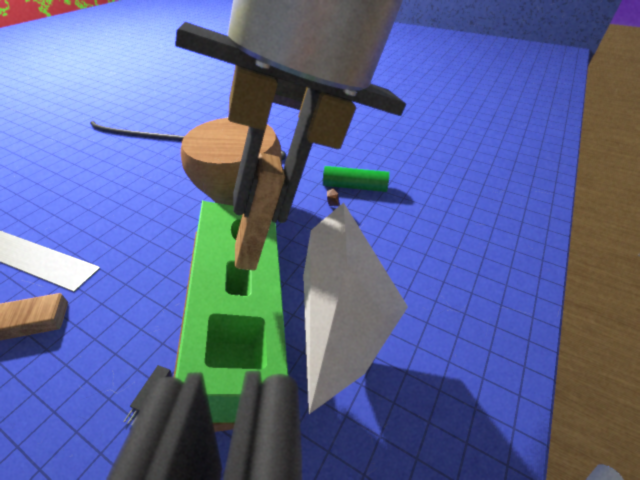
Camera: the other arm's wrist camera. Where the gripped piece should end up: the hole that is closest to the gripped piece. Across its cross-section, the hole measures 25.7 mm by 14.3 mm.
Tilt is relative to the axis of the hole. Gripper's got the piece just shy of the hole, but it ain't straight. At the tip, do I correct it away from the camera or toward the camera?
Away
